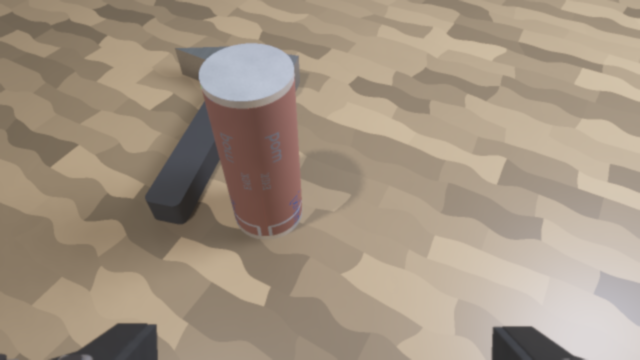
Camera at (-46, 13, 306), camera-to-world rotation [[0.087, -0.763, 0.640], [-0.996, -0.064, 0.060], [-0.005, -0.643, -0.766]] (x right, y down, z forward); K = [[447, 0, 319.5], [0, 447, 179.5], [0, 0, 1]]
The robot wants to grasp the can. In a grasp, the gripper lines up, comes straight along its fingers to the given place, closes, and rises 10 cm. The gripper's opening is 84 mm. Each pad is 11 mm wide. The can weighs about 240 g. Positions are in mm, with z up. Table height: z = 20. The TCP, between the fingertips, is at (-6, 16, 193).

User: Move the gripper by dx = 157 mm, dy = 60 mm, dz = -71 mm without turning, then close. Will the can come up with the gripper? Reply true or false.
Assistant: true

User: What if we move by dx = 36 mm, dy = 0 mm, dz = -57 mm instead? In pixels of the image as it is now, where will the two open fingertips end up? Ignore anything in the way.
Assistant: (226, 308) and (435, 309)

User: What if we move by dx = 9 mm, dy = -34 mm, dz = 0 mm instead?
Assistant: (293, 323) and (617, 325)
